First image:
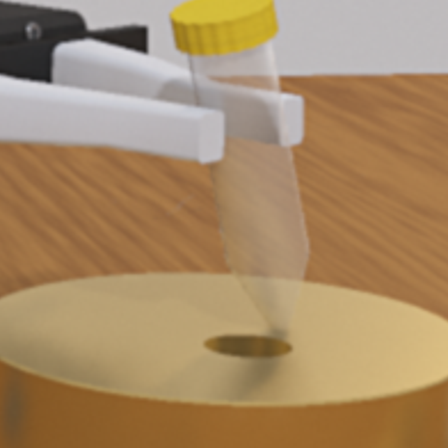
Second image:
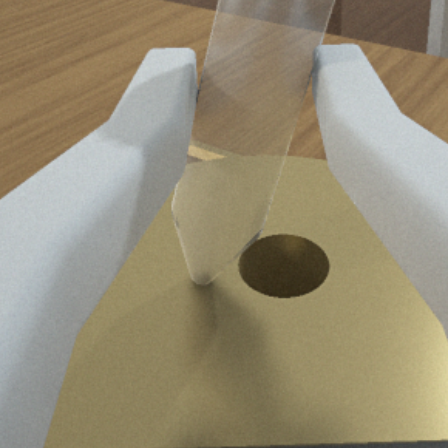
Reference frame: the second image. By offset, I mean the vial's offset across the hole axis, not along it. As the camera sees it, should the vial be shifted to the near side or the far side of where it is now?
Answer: the far side

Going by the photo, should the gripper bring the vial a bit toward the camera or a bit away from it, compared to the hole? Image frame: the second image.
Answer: A bit away from the camera, 3 mm.

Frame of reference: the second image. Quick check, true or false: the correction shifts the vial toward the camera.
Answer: False

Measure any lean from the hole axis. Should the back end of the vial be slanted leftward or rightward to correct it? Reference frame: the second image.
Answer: It should be slanted leftward.

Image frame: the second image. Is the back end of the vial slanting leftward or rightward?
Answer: It slants rightward.

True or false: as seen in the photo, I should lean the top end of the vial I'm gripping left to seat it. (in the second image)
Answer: True

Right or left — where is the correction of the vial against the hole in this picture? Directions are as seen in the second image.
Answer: Right

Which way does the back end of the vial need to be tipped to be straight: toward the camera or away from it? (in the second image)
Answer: The back end needs to be tipped away from the camera.
